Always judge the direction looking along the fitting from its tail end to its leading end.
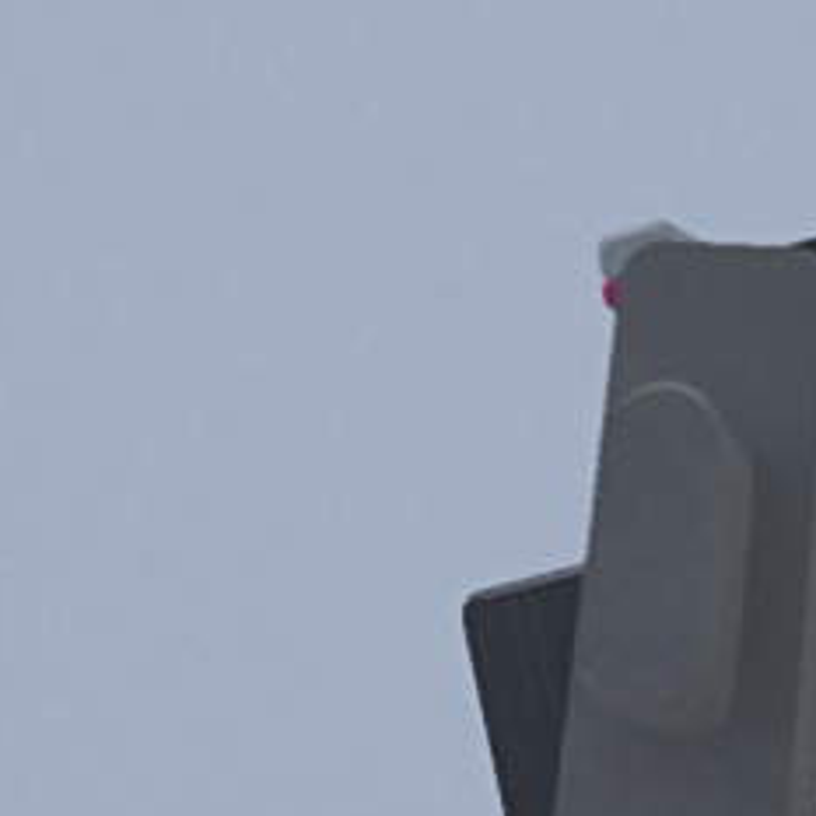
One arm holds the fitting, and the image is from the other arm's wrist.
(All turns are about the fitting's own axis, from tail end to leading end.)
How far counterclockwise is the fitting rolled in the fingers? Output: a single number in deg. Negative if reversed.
16
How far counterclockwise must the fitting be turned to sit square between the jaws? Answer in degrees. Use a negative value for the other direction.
-16
